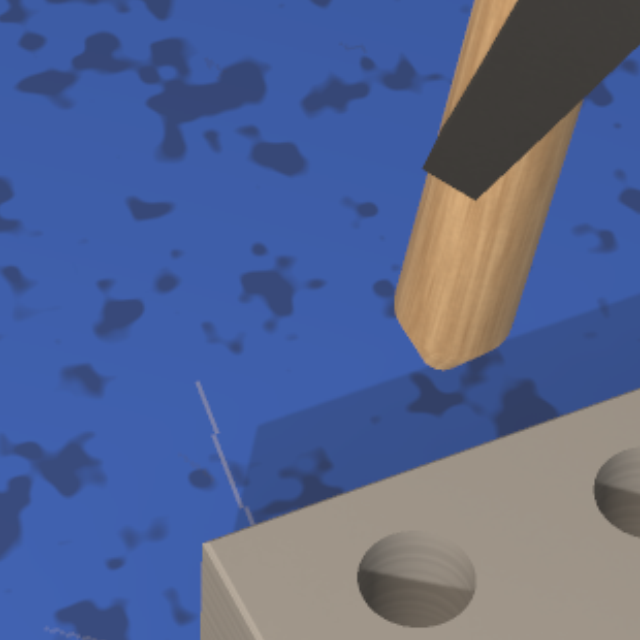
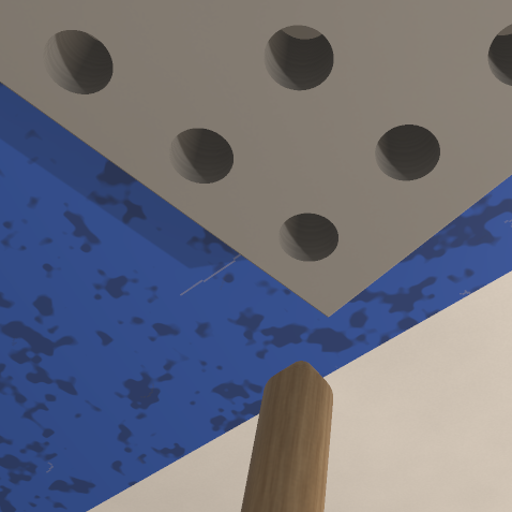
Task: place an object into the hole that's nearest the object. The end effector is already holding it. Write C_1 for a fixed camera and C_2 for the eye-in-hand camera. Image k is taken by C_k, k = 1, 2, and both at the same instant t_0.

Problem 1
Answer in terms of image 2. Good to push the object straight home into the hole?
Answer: Not yet. Swing the object's rear end 3° right and 6° away from the camera, pivoting on its tip. Then guide it straight in.
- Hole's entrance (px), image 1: [416, 578]
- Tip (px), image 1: [440, 354]
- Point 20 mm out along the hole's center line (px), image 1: [426, 479]
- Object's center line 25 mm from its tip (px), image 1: [483, 208]
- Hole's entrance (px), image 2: [308, 237]
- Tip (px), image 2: [302, 369]
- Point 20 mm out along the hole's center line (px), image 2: [305, 292]
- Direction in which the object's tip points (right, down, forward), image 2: [0.06, -0.52, 0.85]
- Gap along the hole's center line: 44 mm
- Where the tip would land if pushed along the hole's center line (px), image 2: [309, 237]
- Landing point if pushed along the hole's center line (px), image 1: [417, 581]
